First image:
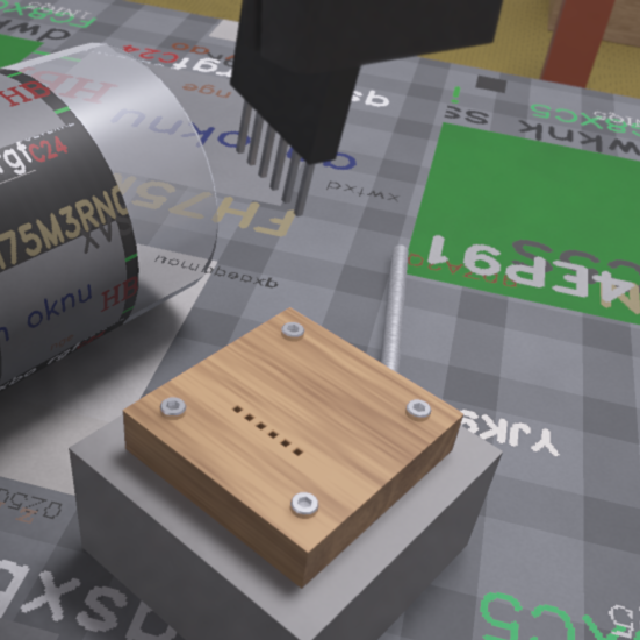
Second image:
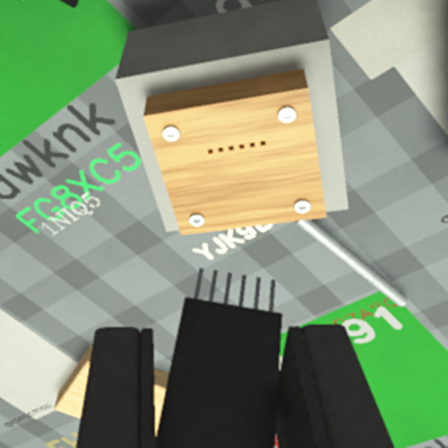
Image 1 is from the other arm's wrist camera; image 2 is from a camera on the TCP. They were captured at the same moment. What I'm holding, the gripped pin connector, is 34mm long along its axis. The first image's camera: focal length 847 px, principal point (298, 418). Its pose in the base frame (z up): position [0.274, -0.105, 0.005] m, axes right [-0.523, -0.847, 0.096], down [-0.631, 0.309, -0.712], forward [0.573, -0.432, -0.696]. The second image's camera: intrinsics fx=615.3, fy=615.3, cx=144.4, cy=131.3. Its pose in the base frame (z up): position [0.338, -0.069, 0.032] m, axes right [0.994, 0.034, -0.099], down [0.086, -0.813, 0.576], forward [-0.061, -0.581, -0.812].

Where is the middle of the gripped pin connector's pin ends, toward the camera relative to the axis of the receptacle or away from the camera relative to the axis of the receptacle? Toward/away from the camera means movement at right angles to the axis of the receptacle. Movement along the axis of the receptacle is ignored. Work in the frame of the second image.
toward
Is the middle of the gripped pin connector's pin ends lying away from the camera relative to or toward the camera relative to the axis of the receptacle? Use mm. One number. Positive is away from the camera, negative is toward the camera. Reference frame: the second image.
-4.3
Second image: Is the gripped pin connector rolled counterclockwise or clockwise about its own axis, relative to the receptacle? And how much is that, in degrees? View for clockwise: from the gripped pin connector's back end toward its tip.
14° clockwise
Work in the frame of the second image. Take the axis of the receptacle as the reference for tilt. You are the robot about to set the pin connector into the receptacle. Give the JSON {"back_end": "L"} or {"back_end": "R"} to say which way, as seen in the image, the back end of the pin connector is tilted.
{"back_end": "L"}
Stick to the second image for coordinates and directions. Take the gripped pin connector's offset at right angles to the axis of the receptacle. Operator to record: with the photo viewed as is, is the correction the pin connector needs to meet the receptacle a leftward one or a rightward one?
Rightward
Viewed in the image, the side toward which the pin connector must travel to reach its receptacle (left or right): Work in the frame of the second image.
Right
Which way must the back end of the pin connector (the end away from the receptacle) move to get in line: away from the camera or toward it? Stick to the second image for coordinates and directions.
Toward it
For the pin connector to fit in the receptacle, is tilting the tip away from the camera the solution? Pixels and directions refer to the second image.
Yes
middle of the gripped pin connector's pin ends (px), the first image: (268, 182)
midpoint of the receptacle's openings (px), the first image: (266, 429)
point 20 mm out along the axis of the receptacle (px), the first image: (277, 328)
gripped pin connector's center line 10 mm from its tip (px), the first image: (284, 102)
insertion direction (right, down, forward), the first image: [-0.10, 0.71, 0.70]
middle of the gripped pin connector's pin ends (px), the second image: (237, 275)
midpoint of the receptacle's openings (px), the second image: (236, 147)
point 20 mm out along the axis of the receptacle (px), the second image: (238, 203)
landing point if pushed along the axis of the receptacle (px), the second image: (232, 132)
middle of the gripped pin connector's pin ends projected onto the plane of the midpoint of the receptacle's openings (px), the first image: (247, 444)
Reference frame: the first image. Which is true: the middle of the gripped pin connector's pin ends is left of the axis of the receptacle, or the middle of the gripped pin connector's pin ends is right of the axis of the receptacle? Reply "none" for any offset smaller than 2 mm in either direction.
left
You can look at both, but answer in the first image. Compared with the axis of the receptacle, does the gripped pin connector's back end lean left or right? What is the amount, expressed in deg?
6° right
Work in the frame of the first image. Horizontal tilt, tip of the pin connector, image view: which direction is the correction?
Right
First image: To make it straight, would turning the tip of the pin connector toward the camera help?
Yes
